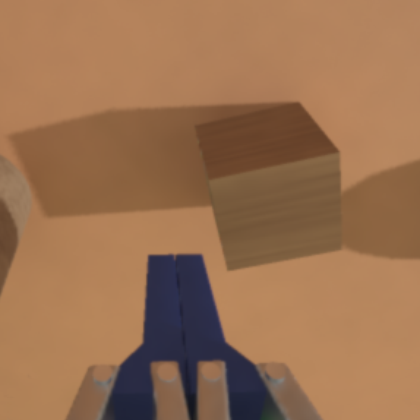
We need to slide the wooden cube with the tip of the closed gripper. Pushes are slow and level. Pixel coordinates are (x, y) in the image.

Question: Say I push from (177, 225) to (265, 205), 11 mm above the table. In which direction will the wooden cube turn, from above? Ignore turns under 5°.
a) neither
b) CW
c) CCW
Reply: c
